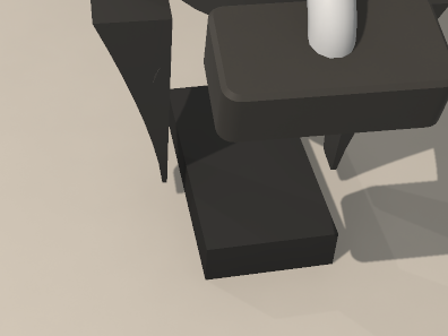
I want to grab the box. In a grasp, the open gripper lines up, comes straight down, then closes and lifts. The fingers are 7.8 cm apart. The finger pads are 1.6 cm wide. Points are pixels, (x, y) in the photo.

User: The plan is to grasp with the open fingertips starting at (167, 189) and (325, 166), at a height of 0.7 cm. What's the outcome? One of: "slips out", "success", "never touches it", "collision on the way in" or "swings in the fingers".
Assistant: success
